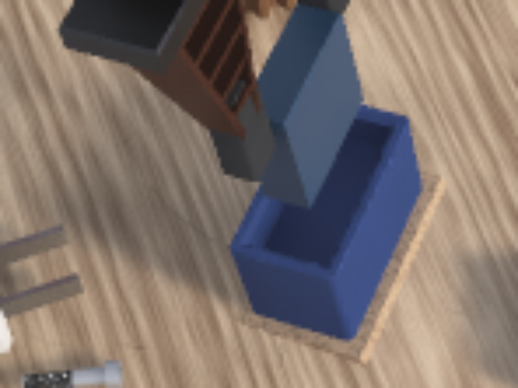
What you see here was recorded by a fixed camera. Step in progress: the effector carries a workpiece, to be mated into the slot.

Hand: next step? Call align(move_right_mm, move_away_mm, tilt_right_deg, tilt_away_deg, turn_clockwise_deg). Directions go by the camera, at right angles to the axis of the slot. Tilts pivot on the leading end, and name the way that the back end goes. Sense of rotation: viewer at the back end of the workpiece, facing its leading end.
align(-0.9, 0.8, 0, 0, 0)
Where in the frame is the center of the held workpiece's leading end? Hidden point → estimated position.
[315, 148]
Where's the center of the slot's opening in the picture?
[320, 182]
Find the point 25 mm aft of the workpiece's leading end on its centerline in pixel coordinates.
[294, 76]
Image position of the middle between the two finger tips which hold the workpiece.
[289, 81]
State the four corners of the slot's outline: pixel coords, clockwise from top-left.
[315, 104], [391, 124], [325, 264], [246, 241]
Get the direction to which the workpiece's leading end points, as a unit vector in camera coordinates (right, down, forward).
[0.08, 0.56, 0.82]
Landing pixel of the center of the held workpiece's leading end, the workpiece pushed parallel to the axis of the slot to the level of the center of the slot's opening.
[325, 183]
